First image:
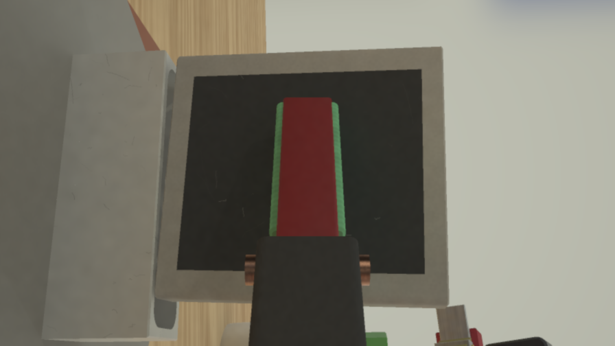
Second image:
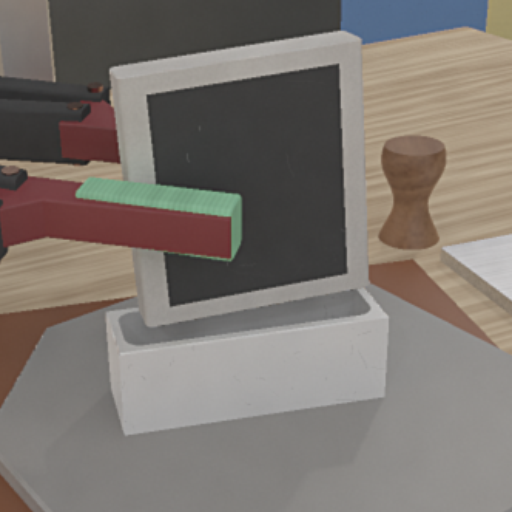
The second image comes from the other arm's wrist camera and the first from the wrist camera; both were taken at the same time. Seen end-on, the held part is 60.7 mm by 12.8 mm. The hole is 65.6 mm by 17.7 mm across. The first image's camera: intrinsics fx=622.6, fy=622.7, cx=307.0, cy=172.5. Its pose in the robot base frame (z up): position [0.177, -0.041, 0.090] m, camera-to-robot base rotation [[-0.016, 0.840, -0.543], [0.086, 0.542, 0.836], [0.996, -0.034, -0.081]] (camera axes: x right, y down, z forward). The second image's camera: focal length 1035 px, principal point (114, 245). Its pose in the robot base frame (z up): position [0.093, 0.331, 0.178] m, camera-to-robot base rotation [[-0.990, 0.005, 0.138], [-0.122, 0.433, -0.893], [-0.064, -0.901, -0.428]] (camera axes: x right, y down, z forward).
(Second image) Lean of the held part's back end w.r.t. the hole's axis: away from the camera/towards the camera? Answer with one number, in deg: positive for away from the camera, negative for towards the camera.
3

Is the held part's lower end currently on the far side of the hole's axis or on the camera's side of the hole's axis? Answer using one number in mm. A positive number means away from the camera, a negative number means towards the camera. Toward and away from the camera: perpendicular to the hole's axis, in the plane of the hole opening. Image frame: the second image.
5.2

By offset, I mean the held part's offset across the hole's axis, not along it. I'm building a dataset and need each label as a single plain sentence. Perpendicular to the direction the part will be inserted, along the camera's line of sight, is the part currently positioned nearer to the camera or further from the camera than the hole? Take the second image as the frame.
It is positioned further from the camera.

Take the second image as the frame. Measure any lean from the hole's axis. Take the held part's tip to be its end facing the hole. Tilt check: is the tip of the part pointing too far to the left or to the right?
right

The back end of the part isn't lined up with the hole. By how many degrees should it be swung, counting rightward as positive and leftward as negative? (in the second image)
+4°

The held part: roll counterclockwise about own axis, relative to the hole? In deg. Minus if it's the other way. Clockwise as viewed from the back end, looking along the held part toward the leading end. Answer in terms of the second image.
1

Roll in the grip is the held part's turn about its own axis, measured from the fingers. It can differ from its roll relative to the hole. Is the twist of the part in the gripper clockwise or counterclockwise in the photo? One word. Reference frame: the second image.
counterclockwise
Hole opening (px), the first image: (172, 196)
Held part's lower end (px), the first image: (175, 176)
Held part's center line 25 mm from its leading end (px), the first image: (273, 175)
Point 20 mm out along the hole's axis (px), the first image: (249, 193)
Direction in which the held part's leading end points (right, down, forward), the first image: [-0.99, 0.01, 0.15]
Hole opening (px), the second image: (243, 313)
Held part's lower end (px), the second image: (253, 297)
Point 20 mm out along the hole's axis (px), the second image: (243, 244)
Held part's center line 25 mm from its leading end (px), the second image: (246, 210)
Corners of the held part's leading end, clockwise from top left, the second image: (137, 308), (352, 268), (371, 286), (147, 329)
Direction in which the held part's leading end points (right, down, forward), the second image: [0.12, 0.92, 0.38]
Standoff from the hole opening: 1.9 mm
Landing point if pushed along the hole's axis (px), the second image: (253, 304)
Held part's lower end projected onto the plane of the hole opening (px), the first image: (167, 176)

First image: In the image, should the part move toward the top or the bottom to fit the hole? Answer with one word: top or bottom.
bottom

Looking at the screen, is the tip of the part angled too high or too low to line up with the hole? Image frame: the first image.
Too high

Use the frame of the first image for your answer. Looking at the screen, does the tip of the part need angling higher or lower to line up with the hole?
Lower
